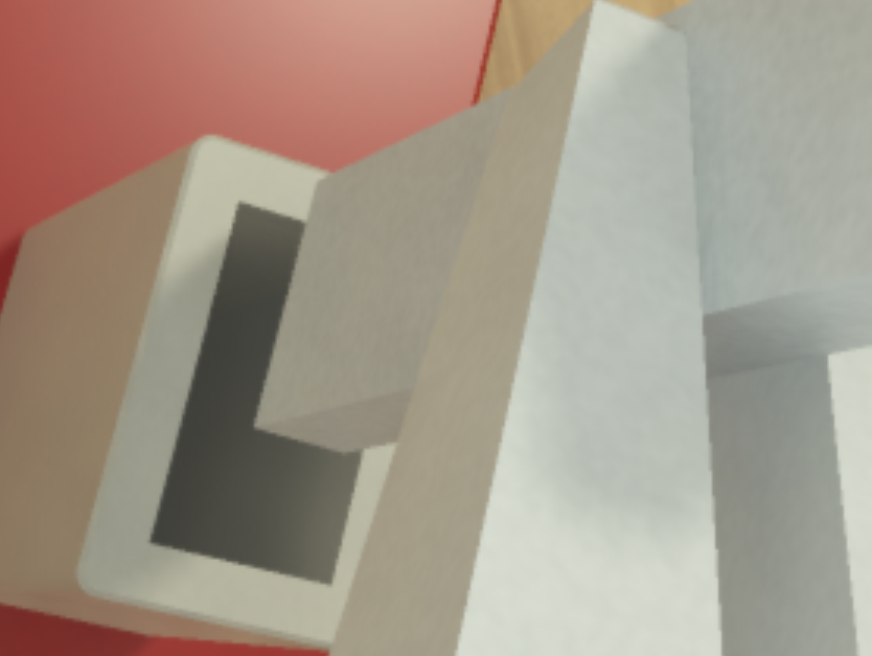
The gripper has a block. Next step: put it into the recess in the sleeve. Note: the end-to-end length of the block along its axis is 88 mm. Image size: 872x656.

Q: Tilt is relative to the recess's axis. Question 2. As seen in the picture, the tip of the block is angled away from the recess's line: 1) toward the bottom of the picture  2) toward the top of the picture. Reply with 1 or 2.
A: 1
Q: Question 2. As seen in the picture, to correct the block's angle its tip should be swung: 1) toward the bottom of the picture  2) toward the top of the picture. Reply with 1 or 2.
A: 2
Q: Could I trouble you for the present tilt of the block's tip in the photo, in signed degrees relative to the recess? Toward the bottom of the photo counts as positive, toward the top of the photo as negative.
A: +2°
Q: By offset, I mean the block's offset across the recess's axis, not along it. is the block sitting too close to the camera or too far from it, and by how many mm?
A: too far from the camera, 2 mm
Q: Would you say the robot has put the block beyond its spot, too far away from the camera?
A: Yes
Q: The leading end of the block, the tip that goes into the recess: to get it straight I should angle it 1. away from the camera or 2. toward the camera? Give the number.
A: 1
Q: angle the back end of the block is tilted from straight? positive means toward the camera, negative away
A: -2°
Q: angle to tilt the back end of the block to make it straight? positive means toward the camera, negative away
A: +2°
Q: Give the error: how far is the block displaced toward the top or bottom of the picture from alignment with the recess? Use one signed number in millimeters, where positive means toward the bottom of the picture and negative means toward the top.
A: -4 mm
